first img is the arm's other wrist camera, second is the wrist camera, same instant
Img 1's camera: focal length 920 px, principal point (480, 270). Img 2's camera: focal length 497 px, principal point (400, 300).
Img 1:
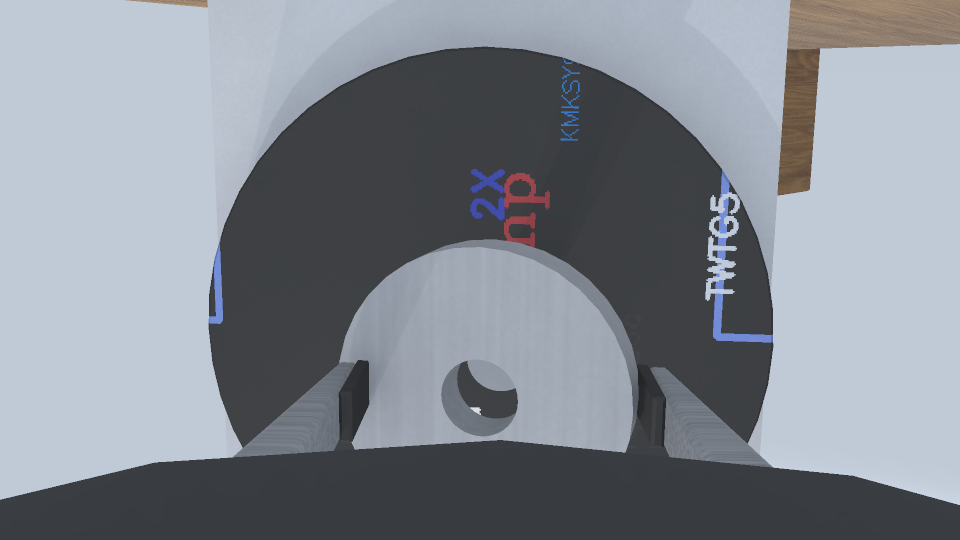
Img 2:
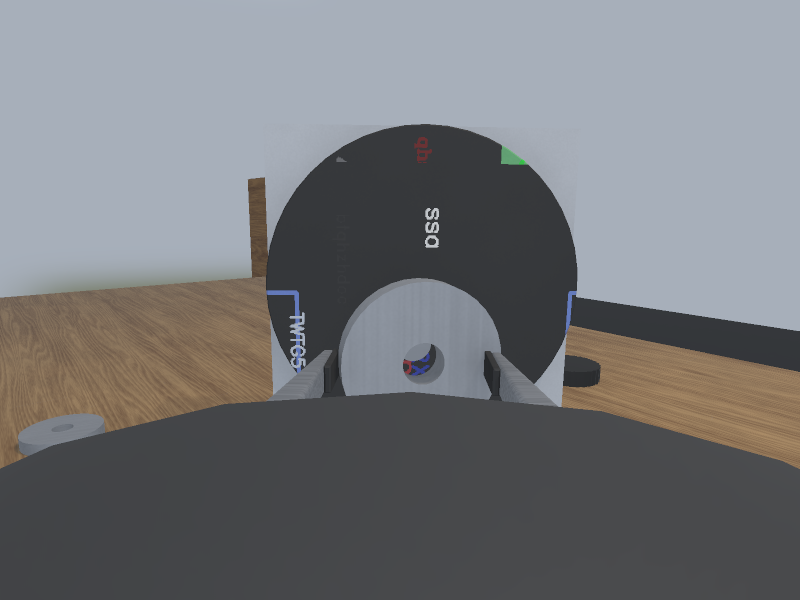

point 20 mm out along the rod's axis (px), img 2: (418, 362)
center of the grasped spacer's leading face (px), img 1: (493, 382)
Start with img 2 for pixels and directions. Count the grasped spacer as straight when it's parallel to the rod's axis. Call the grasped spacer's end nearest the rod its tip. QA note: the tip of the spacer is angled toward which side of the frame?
Left
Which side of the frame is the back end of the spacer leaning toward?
Right
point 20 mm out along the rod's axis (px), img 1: (489, 395)
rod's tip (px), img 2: (413, 343)
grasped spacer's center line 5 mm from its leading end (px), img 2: (421, 360)
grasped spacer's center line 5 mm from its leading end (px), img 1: (484, 392)
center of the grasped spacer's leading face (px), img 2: (416, 355)
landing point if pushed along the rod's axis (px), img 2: (413, 343)
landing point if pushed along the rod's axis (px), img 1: (500, 359)
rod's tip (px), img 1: (500, 359)
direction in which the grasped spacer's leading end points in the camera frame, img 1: [0.27, -0.18, 0.95]
